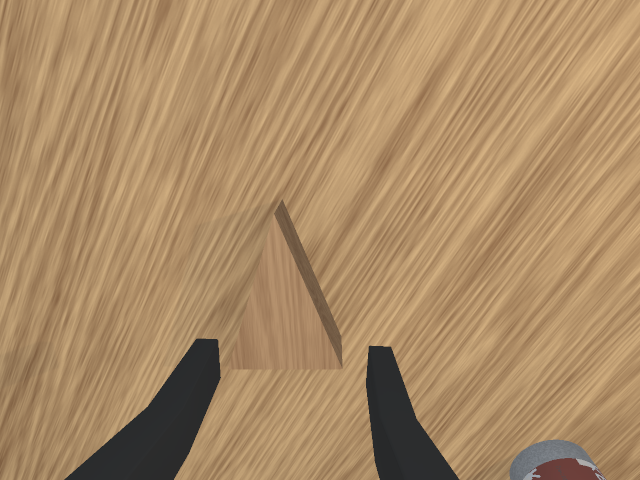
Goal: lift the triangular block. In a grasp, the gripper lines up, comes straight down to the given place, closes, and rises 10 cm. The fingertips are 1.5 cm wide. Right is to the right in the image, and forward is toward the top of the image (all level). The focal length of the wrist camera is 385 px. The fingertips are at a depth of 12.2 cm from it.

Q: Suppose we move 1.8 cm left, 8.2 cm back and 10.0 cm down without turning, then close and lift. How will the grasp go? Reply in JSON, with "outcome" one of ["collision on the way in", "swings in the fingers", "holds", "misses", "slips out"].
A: {"outcome": "misses"}

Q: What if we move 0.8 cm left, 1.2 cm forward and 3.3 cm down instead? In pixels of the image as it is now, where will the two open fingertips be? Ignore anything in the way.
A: [220, 280] and [341, 285]

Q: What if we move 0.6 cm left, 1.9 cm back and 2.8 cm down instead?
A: [227, 357] and [344, 362]

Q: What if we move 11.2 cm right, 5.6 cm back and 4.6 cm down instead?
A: [492, 404] and [594, 408]

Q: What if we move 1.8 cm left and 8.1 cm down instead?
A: [229, 262] and [320, 265]
